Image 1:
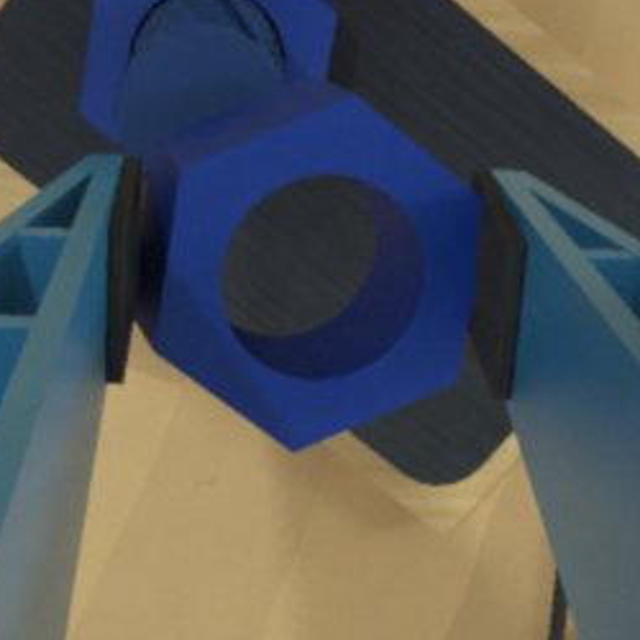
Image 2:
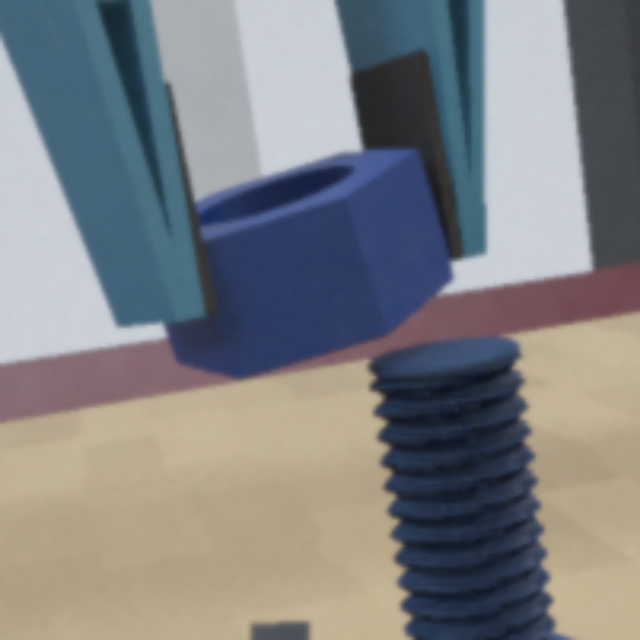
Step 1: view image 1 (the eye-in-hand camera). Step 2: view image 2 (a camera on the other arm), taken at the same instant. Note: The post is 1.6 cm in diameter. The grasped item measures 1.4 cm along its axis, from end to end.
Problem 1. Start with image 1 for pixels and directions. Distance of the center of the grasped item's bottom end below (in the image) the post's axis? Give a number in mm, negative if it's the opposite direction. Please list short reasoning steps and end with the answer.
Leading end at (283, 243), post at (201, 113)
Gap along the axis ≈ 4.0 mm
Pushed straight on, it lands at (282, 233)
Its miss has a component of 119.5 px toward the bottom of the picture
Scale that way ≈ 11.15 px/mm
Offset = 119.5 / 11.15 = 10.7 mm
Final answer: +10.7
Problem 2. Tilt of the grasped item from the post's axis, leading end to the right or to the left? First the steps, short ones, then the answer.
Leading end at (283, 243)
10 mm back along its center line: (312, 268)
If it were straight, that would be at (286, 270)
The difference has a component of 25.4 px to the right
At about 12.24 px/mm, that's 25.4 / 12.24 = 2.1 mm
Its rear end leans asin(2.1 / 10) = 12° that way, so its leading end points to the left
Final answer: Left
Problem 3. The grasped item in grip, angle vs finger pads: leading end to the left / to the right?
Left
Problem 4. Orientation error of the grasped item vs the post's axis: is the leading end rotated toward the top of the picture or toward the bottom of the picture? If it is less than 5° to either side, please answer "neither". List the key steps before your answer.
Leading end at (283, 243)
10 mm back along its center line: (312, 268)
If it were straight, that would be at (286, 270)
The difference has a component of 1.2 px toward the top of the picture
At about 11.89 px/mm, that's 1.2 / 11.89 = 0.1 mm
Its rear end leans asin(0.1 / 10) = 1° that way, so its leading end points toward the bottom of the picture
Final answer: neither
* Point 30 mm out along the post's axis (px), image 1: (195, 177)
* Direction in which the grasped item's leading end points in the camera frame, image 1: [-0.19, -0.27, 0.94]
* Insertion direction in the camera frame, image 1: [0.02, -0.29, 0.96]
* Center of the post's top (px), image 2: (442, 350)
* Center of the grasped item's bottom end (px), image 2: (315, 323)
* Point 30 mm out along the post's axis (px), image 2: (400, 37)
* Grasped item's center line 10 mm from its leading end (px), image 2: (284, 229)
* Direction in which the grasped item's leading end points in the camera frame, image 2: [0.29, 0.88, 0.37]
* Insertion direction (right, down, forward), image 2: [0.14, 0.96, 0.25]
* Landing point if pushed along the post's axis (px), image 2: (321, 362)
